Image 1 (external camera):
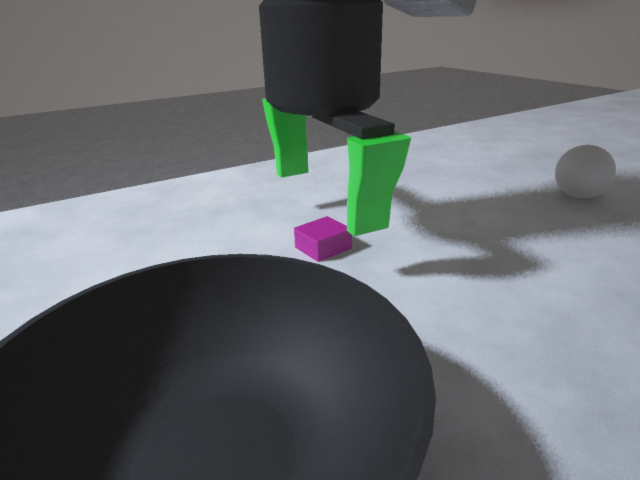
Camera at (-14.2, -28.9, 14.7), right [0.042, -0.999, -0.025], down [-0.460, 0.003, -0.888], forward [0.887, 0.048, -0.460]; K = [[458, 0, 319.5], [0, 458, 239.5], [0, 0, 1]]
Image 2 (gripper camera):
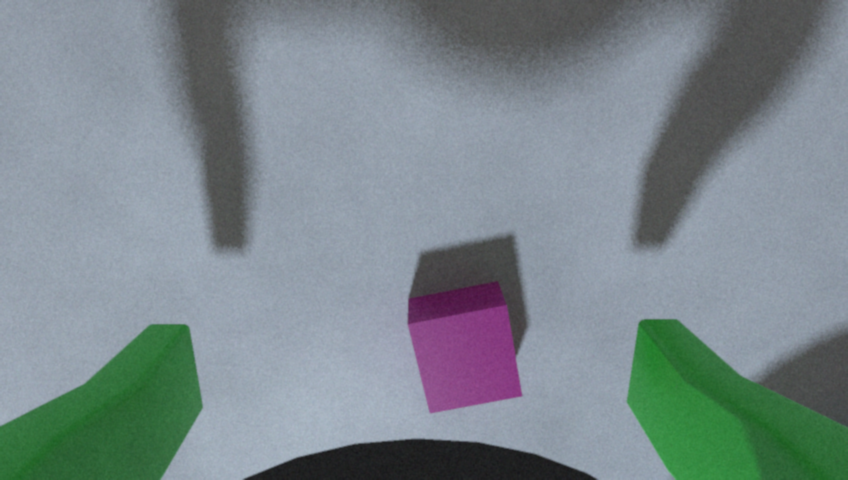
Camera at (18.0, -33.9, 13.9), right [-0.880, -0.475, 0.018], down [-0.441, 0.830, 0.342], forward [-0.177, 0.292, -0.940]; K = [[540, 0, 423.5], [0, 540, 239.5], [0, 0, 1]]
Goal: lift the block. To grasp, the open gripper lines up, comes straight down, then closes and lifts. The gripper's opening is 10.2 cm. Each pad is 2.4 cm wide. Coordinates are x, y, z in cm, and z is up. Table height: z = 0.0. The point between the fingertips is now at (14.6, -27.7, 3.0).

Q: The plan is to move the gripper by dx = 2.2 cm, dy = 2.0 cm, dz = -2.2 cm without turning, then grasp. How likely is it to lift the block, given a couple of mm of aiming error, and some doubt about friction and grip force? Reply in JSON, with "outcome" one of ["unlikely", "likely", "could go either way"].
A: {"outcome": "unlikely"}

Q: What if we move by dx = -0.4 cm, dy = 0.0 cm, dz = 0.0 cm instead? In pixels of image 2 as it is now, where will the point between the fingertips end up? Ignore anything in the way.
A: (429, 372)
